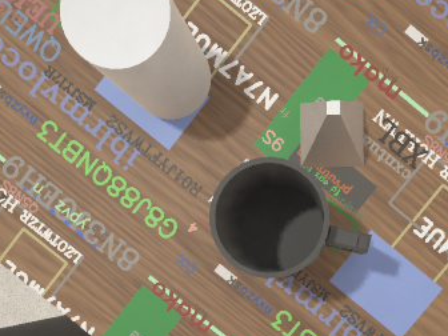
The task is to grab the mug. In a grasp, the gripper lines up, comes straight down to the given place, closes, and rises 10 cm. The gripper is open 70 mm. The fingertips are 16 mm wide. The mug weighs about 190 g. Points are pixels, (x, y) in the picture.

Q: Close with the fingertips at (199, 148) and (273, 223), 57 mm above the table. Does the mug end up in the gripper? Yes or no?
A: Yes
